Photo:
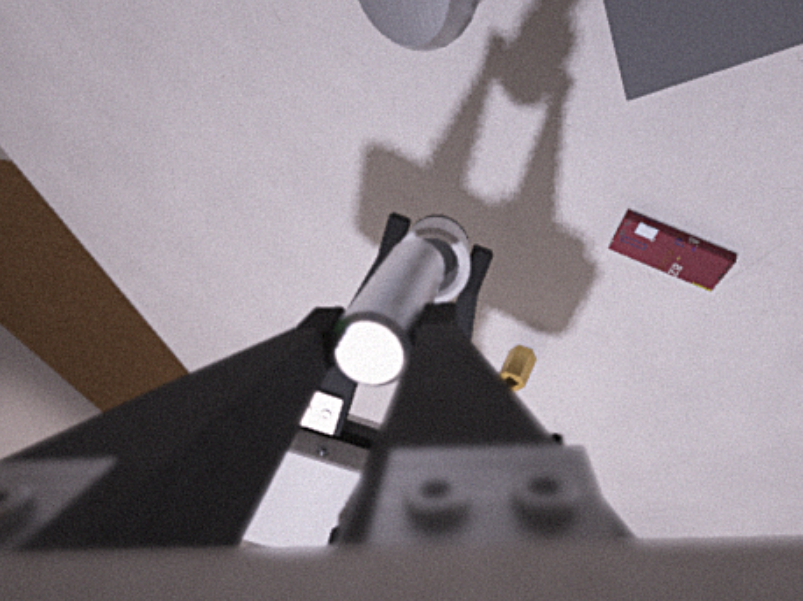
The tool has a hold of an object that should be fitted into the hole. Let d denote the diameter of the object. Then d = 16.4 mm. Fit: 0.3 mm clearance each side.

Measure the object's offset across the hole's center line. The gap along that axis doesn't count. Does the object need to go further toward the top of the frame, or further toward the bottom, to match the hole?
Further toward the bottom
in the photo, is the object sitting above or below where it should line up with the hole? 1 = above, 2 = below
1
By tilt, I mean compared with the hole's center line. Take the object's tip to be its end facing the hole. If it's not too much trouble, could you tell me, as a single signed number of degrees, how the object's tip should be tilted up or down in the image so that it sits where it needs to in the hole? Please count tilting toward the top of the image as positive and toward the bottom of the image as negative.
-5°
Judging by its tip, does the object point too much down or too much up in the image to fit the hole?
up
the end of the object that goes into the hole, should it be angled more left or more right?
left
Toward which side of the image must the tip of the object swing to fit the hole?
Left
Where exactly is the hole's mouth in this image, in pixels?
(431, 266)
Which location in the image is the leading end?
(417, 266)
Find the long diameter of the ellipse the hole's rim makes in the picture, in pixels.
55 px
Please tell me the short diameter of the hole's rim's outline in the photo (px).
53 px
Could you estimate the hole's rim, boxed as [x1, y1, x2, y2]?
[404, 238, 458, 293]
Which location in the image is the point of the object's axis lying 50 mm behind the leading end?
(378, 337)
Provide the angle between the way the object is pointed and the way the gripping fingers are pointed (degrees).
6°
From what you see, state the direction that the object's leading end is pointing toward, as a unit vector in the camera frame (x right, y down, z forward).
[0.09, -0.52, 0.85]
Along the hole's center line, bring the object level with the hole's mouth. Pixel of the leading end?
(420, 257)
